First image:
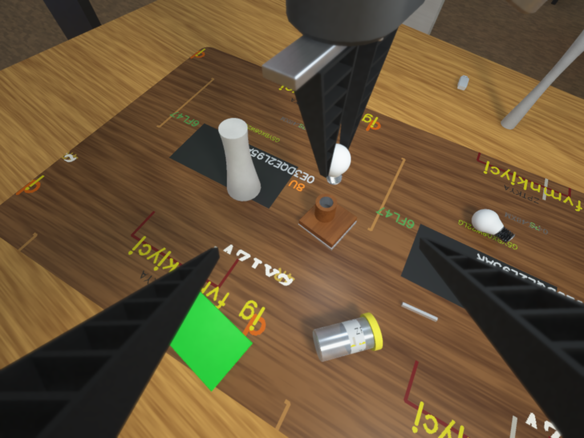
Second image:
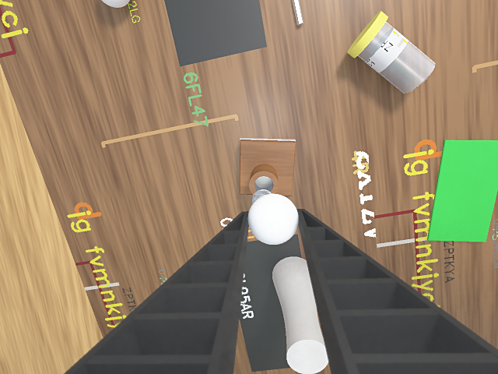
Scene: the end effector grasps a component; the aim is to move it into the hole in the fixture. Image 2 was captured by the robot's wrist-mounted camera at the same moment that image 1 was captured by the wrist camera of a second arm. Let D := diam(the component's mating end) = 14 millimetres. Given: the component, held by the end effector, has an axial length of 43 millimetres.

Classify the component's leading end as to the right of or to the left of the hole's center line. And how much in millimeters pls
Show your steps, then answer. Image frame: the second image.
Leading end at x=262, y=199, hole at x=263, y=185
Gap along the axis ≈ 40.8 mm
Pushed straight in, it lands at x=263, y=180
Its miss has a component of 0.6 px to the left
Scale that way ≈ 1.32 px/mm
Offset = 0.6 / 1.32 = 0.5 mm
So: Left, 0.5 mm
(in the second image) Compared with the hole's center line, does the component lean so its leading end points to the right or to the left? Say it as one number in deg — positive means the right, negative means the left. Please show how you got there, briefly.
Leading end at x=262, y=199
30 mm back along its center line: x=273, y=219
If it were straight, that would be at x=262, y=220
The difference has a component of 11.0 px to the right
At about 1.95 px/mm, that's 11.0 / 1.95 = 5.6 mm
Its tail end leans asin(5.6 / 30) = 11° that way, so its leading end points to the left
So: -11
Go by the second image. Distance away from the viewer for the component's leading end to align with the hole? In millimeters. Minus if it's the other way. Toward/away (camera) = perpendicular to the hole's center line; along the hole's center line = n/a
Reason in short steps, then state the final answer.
The second image: leading end at x=262, y=199, hole at x=263, y=185
The first image: leading end at x=334, y=178, hole at x=326, y=202
Let g be the gap along the axis, d the offset away from the second image's camera, and s the offset to the right in the second image
s ≈ -0.5 mm
In the second image it looks 8.8 mm out along the axis: 0.31 g + 0.95 d = 8.8
In the first image it looks 22.4 mm out along the axis: 0.58 g + 0.42 d - 0.7 s = 22.4
Solving: g = 41.0 mm, d = -4.1 mm
So: 4.1
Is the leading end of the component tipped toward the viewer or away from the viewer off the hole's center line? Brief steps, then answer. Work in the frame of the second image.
Leading end at x=262, y=199
30 mm back along its center line: x=273, y=219
If it were straight, that would be at x=262, y=220
The difference has a component of 1.7 px toward the viewer
At about 1.77 px/mm, that's 1.7 / 1.77 = 1.0 mm
Its tail end leans asin(1.0 / 30) = 2° that way, so its leading end points away from the viewer
So: Away
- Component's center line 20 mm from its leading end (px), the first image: x=334, y=166
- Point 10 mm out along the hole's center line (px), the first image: x=327, y=196
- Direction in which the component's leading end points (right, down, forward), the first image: [0.12, 0.38, 0.92]
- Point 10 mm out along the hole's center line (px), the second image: x=263, y=189
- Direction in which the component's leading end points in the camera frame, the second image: [-0.13, -0.29, 0.95]
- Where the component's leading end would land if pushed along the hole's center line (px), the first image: x=329, y=204
